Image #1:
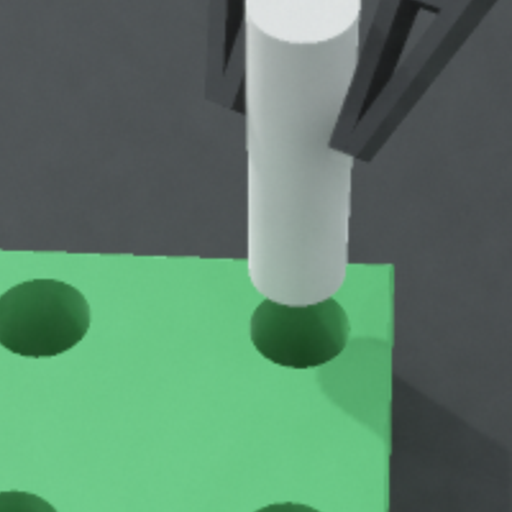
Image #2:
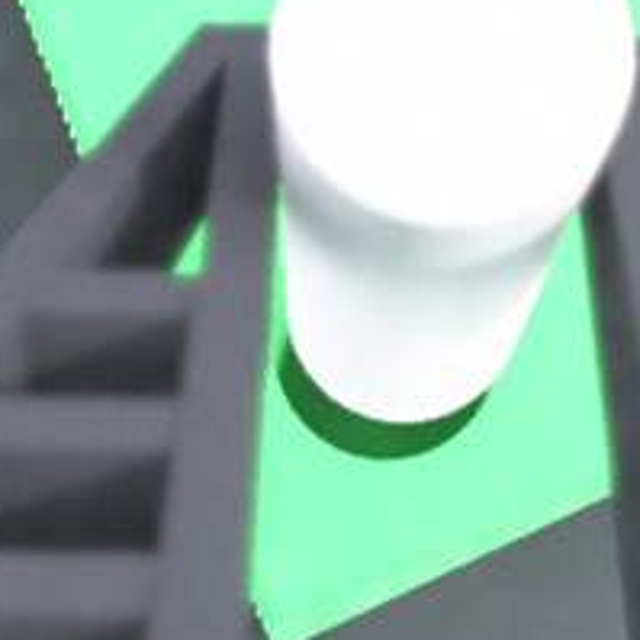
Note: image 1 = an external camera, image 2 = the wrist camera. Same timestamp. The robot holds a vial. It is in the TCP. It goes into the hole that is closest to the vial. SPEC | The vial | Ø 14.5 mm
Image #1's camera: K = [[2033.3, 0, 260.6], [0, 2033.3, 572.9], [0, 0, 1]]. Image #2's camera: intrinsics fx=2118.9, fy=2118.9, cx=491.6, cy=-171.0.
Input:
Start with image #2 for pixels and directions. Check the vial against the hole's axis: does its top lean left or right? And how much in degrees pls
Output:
Left, 0.1°
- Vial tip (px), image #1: (297, 272)
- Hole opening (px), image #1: (299, 328)
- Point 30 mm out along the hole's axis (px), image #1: (302, 195)
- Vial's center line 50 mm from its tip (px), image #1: (302, 18)
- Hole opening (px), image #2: (386, 343)
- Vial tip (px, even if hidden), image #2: (403, 305)
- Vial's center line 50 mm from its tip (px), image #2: (449, 64)
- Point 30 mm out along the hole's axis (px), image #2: (405, 244)
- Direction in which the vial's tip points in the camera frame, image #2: [-0.08, 0.41, 0.91]
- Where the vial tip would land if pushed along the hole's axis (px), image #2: (395, 343)
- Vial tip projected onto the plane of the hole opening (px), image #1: (296, 326)
